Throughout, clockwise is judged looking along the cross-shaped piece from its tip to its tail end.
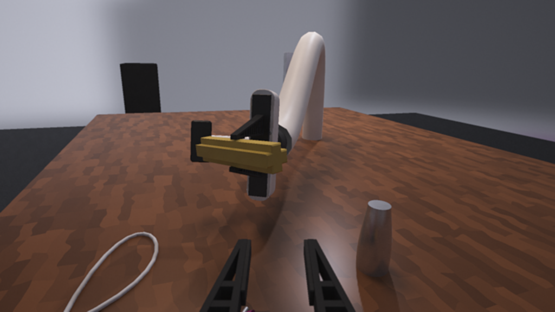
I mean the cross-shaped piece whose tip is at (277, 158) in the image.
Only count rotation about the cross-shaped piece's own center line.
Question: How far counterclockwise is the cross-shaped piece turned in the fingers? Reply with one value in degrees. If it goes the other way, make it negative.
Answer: 8
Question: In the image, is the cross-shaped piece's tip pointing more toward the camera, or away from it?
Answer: toward
